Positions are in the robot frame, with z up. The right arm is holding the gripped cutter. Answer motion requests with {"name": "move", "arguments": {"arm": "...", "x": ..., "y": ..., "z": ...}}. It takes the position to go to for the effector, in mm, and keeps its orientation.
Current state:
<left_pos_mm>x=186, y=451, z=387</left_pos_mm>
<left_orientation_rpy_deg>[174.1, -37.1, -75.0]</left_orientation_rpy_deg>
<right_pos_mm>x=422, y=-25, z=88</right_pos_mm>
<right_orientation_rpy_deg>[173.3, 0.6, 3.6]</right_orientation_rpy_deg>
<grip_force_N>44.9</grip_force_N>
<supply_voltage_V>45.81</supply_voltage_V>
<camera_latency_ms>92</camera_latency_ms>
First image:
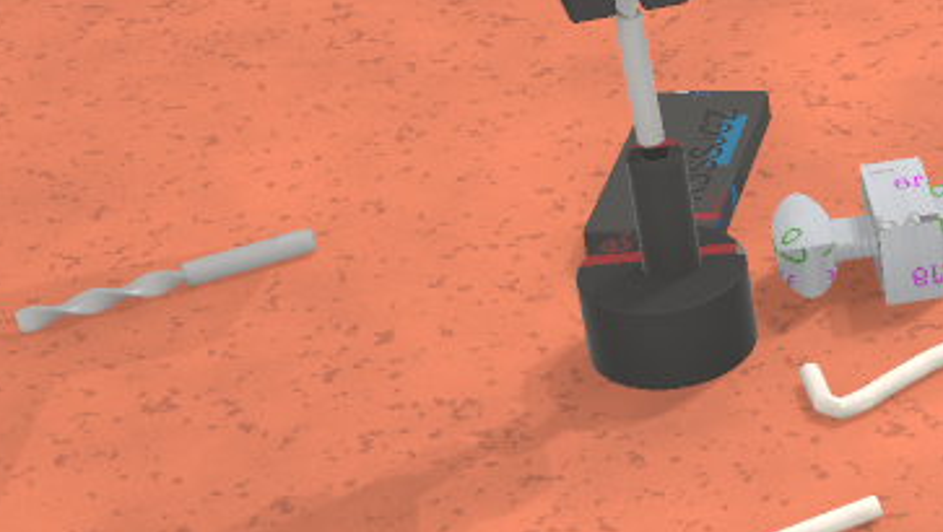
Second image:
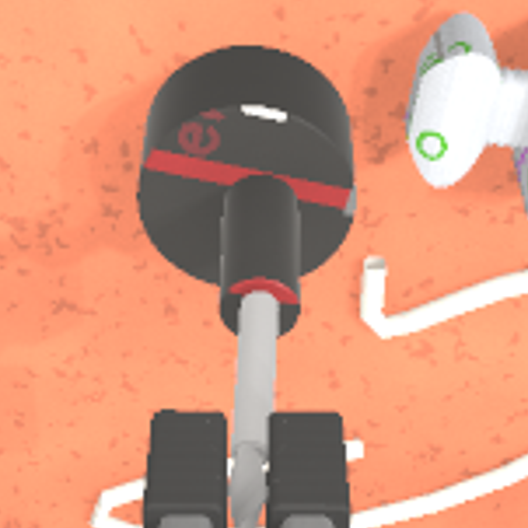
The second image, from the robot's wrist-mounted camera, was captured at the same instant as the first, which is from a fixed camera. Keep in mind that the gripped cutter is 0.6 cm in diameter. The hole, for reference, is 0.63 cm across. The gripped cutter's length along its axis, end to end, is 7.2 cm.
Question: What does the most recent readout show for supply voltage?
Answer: 45.81 V
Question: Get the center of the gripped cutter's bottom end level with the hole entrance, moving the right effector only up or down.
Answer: {"name": "move", "arguments": {"arm": "right", "x": 422, "y": -25, "z": 87}}
